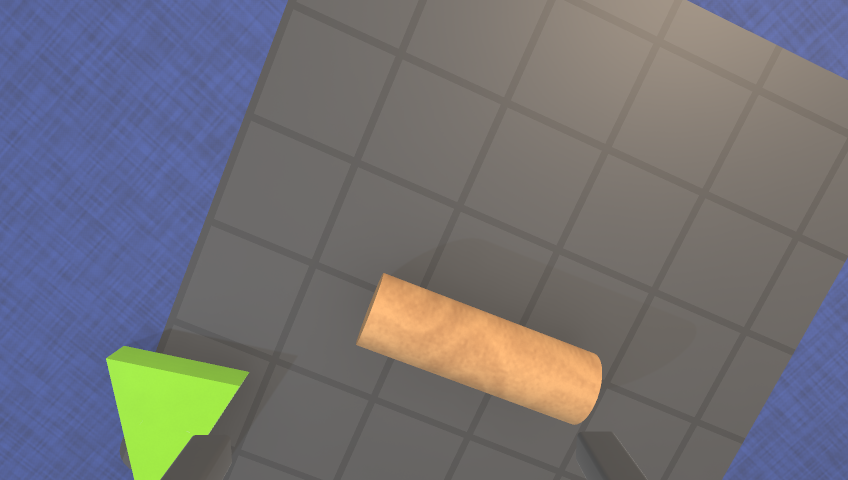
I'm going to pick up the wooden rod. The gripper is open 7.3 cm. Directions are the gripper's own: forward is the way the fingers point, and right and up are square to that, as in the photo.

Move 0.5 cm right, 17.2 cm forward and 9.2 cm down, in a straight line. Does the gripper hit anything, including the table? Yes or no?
Yes

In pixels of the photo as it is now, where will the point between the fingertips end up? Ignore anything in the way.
(414, 430)

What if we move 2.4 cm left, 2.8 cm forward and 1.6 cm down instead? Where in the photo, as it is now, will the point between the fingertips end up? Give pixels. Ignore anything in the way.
(315, 445)

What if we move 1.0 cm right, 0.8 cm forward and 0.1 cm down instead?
(451, 432)

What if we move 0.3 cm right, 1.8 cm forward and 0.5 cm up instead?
(419, 389)
